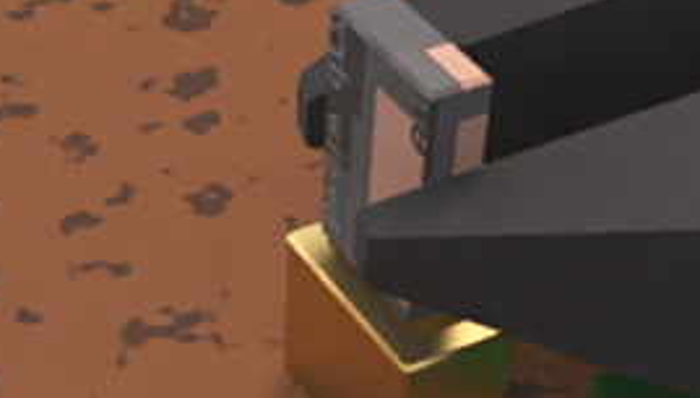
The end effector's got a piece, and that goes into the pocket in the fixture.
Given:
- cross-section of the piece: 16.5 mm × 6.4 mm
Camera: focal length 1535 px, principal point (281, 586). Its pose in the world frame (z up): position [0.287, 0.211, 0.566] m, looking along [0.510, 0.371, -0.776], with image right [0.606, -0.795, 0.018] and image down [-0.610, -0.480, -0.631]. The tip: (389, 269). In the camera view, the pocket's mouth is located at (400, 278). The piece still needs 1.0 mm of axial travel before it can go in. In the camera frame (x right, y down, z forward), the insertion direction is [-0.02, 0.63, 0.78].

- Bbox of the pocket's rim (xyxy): [326, 220, 477, 340]
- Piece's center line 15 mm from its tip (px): (400, 142)
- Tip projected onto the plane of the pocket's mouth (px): (388, 277)
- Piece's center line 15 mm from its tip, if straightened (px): (401, 141)

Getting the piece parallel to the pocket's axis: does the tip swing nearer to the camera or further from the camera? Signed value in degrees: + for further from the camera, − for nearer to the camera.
0

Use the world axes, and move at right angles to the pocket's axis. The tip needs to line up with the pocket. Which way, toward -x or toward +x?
+x

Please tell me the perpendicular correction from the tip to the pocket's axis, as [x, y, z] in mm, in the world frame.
[0.7, -0.9, 0.0]

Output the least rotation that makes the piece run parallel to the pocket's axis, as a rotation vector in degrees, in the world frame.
[0, 0, 0]

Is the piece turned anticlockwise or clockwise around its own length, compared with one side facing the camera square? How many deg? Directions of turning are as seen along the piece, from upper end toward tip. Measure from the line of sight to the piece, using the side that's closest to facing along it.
35° anticlockwise

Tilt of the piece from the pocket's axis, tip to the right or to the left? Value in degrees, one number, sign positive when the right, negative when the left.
0

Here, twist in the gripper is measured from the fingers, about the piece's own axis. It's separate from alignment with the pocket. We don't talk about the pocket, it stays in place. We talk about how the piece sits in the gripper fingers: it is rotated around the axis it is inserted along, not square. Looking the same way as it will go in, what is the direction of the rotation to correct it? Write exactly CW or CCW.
CW

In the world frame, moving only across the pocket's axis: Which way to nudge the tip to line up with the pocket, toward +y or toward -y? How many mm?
0.9 mm -y

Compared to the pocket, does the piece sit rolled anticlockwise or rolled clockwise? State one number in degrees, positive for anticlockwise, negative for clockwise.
0
